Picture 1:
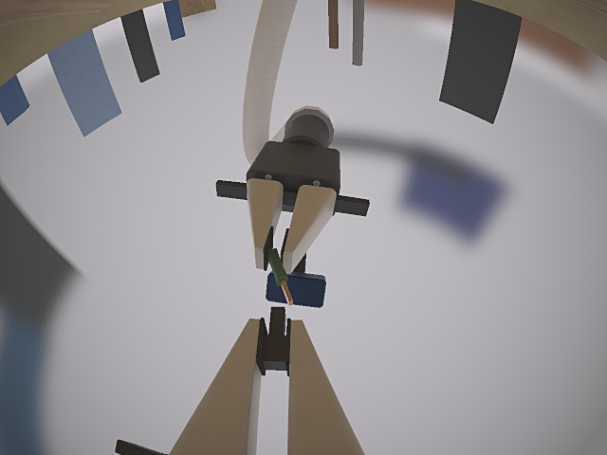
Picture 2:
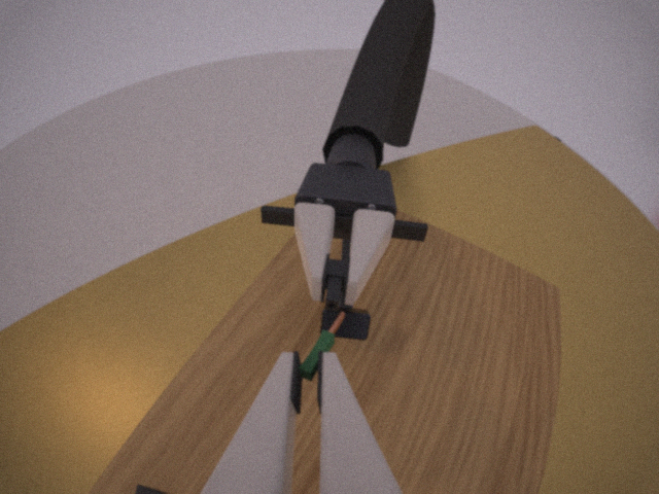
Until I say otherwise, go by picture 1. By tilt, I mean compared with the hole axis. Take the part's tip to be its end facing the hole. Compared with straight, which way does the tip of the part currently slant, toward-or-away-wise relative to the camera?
Toward the camera

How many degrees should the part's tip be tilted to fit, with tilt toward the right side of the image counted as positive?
-19°

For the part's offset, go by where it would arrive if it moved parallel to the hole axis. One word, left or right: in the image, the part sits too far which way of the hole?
right
